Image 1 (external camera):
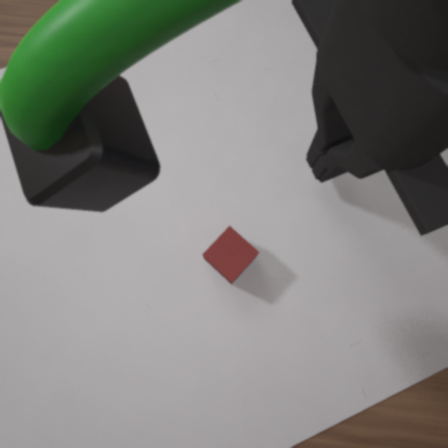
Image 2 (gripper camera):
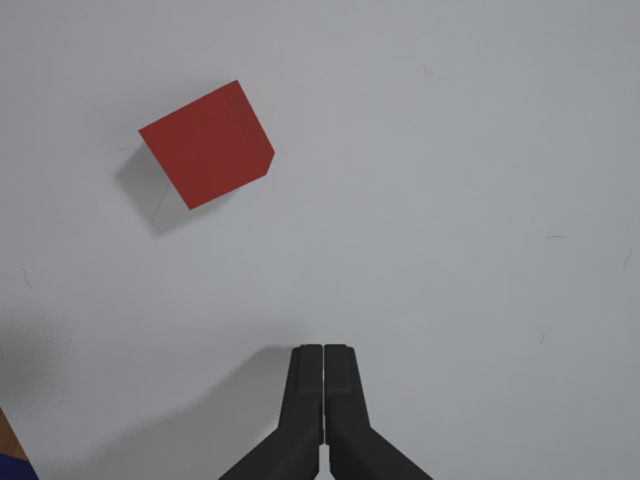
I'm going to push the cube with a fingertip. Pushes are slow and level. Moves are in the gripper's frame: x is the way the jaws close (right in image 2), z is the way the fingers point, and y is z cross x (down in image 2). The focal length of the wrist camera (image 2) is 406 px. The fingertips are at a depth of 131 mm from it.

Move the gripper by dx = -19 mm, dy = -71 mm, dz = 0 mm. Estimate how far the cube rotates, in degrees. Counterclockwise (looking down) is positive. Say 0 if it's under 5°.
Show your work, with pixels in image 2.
The push goes from [323, 370] to [244, 153].
In image 2, it goes mostly up.
The center of mass is at [214, 142]. Projected to the push's height, it's at [209, 147].
The push's line passes right of the center of mass.
Pushing up, right of the center of mass, turns it counterclockwise.
Answer: 28
